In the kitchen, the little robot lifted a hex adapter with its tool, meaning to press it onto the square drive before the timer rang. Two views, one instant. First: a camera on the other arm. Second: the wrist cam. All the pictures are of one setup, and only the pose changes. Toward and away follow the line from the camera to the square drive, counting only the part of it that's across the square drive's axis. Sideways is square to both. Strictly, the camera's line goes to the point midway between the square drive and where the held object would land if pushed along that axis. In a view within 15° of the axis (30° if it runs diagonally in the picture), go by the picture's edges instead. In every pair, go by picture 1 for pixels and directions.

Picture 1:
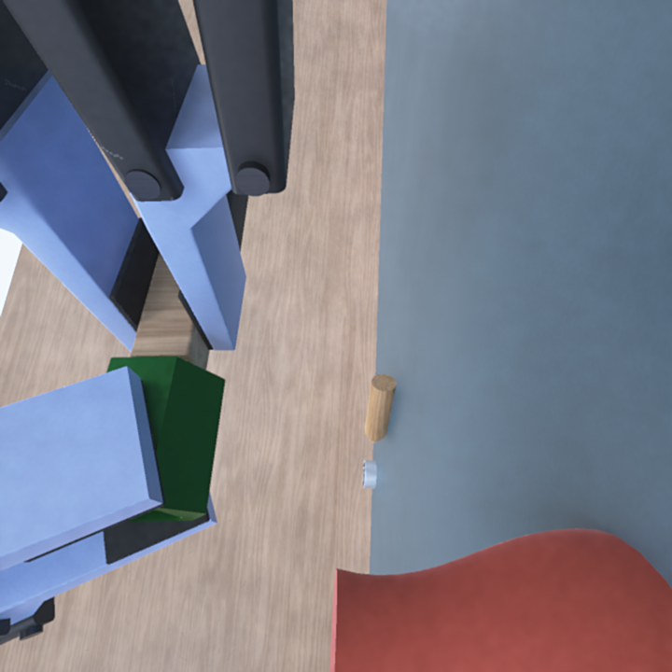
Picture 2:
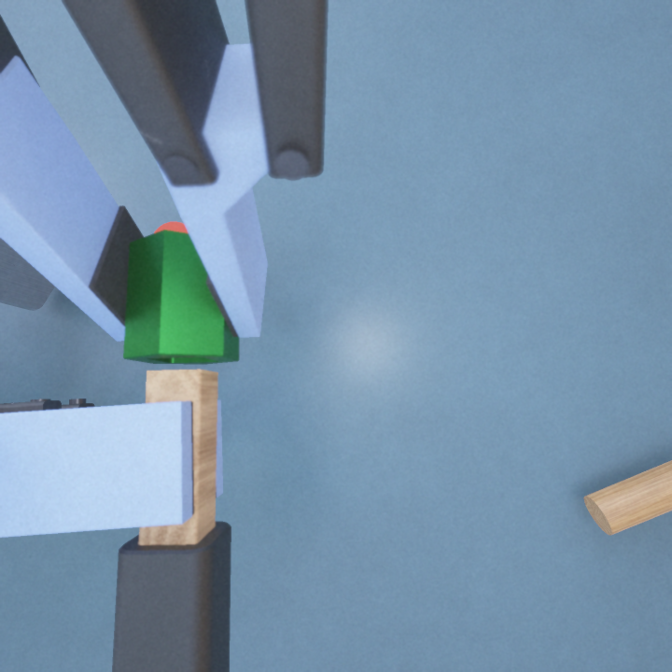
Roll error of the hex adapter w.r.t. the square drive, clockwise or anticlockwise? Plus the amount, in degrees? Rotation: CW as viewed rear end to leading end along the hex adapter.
0 degrees

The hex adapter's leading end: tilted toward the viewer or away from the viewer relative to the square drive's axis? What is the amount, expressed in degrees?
0 degrees
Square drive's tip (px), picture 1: (169, 368)
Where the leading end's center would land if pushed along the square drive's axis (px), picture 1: (169, 368)

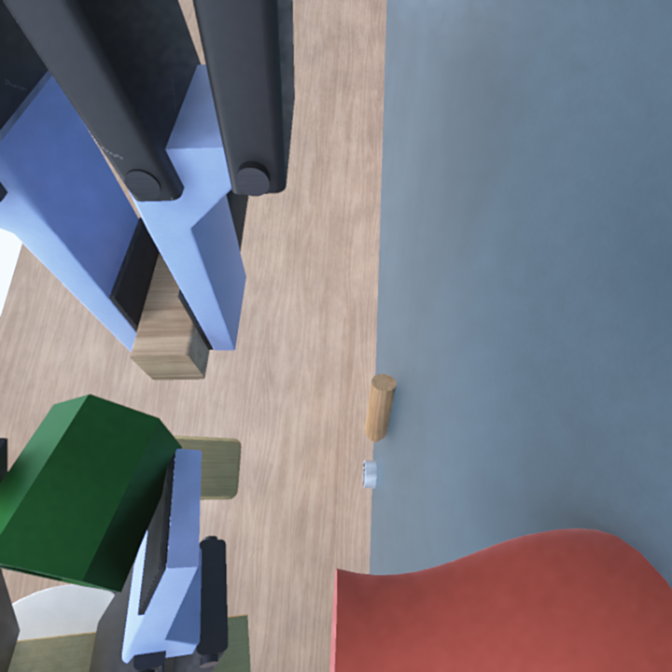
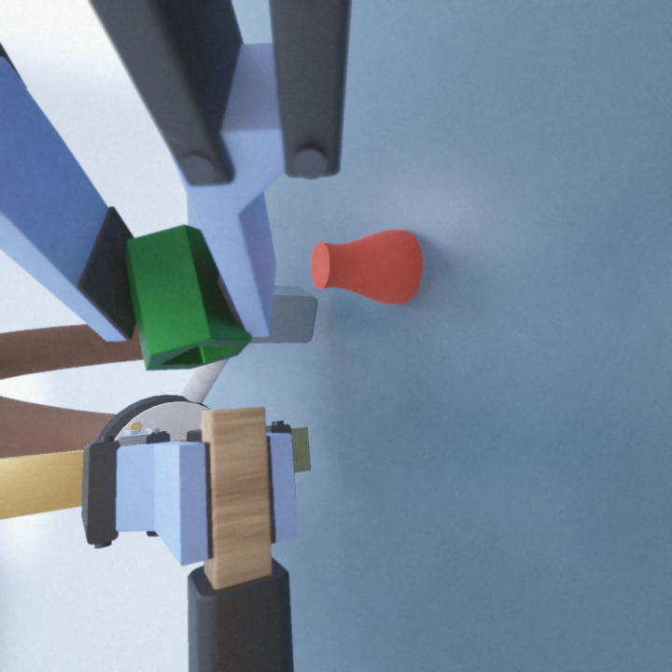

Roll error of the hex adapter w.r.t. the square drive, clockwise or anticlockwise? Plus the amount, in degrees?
Anticlockwise, 31 degrees

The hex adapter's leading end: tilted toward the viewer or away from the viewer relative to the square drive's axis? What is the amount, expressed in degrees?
Away, 3 degrees
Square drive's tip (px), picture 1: (169, 368)
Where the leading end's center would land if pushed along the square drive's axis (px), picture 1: (136, 369)

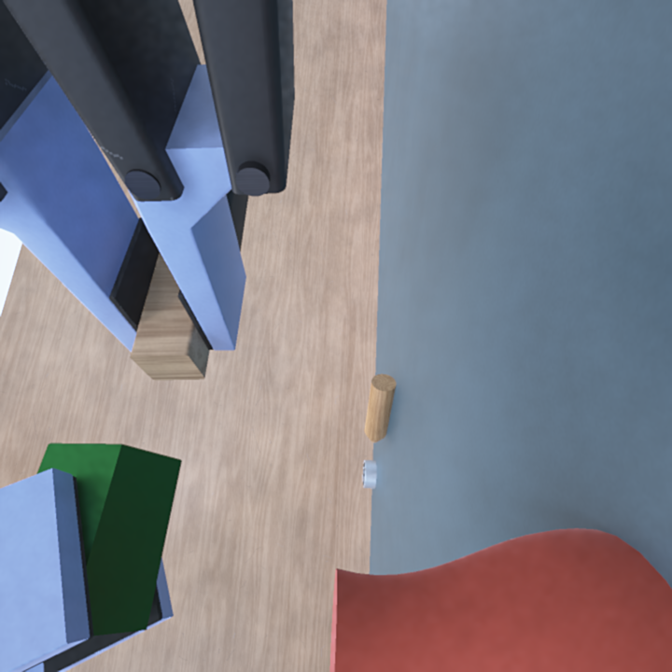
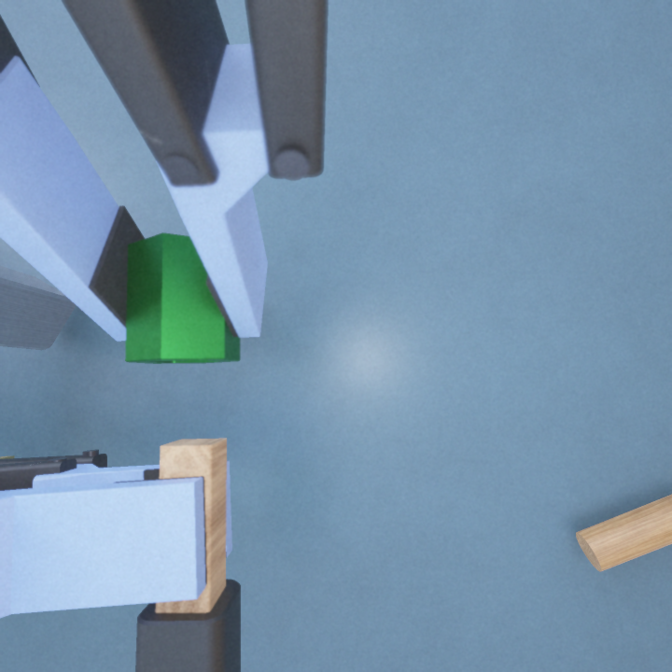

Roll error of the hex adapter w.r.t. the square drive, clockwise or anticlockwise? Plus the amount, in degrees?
0 degrees
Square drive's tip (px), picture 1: (169, 368)
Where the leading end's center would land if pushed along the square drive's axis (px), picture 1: (141, 368)
